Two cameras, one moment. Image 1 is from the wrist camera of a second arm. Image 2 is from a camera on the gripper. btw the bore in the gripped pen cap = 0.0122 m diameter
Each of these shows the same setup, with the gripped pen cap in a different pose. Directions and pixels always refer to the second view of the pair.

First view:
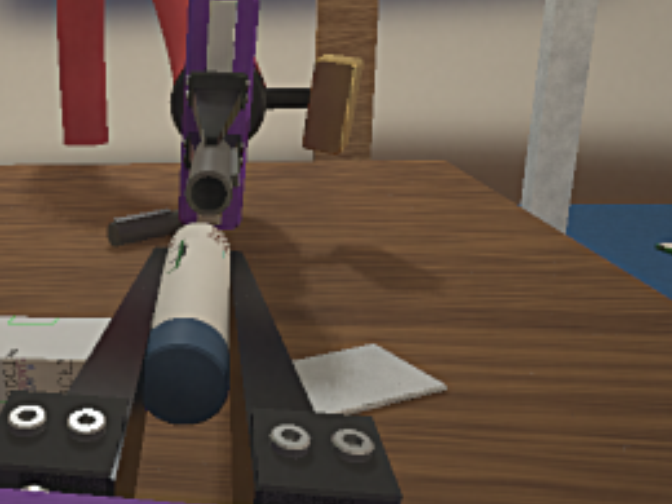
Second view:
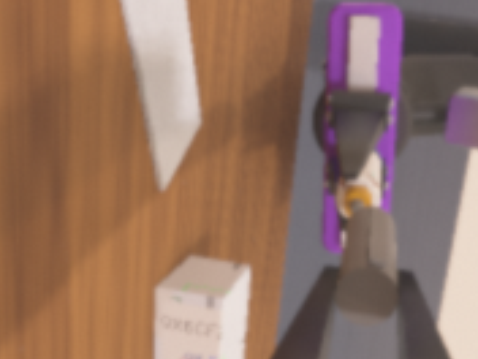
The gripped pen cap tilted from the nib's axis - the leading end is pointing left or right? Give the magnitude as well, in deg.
0 degrees

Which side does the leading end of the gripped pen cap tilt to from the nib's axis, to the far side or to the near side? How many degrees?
0 degrees
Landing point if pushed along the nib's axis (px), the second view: [371, 208]
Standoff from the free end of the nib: 24.5 mm

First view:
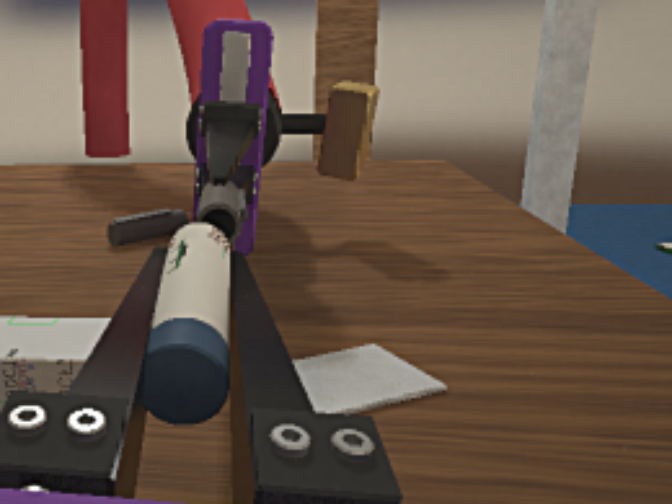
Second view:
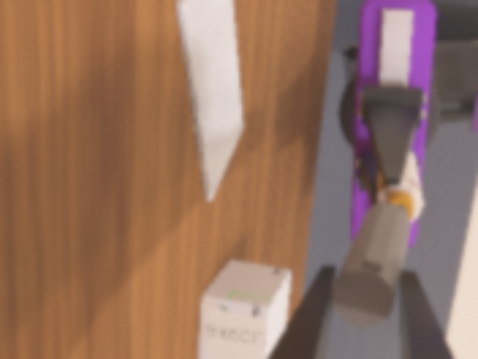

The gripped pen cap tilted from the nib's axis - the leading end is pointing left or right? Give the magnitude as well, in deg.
Right, 6 degrees

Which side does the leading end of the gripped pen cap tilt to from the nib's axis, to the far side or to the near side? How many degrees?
Far side, 1 degree
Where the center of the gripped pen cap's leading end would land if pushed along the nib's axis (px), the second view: [386, 203]
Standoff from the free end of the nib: 23.9 mm

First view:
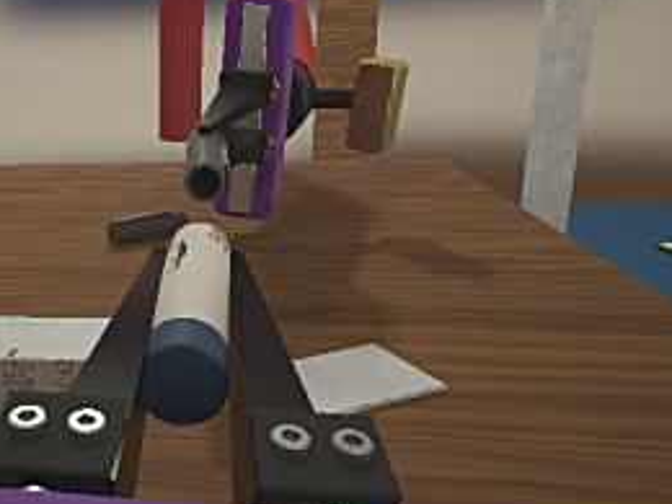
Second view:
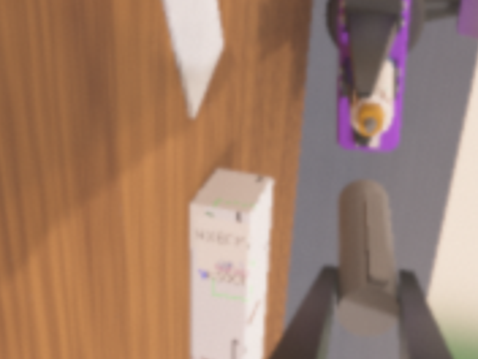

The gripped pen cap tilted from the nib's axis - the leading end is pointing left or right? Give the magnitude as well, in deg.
Left, 4 degrees

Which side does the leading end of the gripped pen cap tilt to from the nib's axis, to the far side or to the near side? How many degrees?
Near side, 3 degrees
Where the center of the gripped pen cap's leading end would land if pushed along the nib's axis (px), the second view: [369, 133]
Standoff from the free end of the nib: 59.6 mm

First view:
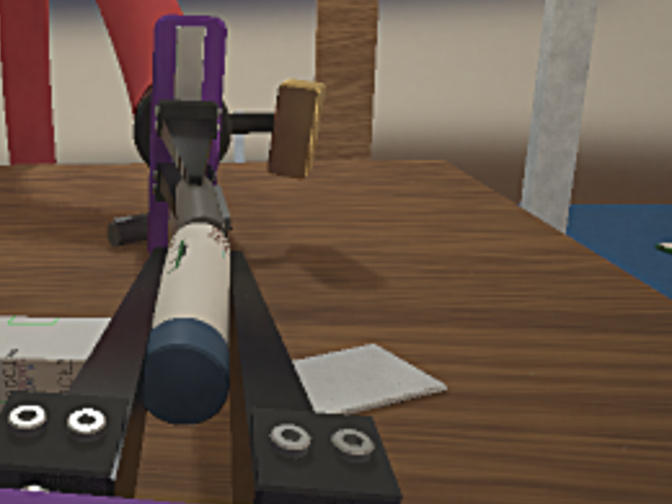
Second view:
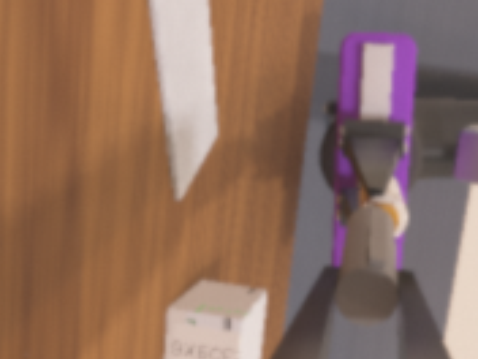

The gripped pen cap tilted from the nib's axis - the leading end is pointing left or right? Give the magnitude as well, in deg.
Right, 1 degree

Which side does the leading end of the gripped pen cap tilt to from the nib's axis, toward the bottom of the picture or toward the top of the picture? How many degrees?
Up, 5 degrees
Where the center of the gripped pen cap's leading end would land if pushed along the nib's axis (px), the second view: [370, 224]
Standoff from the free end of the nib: 6.5 mm

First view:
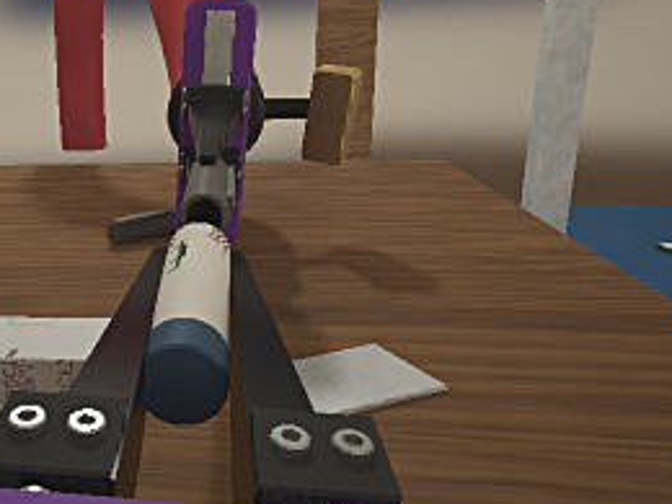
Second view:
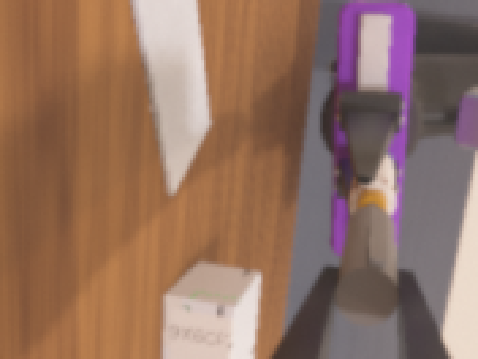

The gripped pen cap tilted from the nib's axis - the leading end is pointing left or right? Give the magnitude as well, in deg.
0 degrees

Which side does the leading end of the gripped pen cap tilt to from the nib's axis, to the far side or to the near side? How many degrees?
0 degrees
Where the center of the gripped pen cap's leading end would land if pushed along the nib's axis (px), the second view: [371, 215]
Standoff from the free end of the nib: 16.1 mm
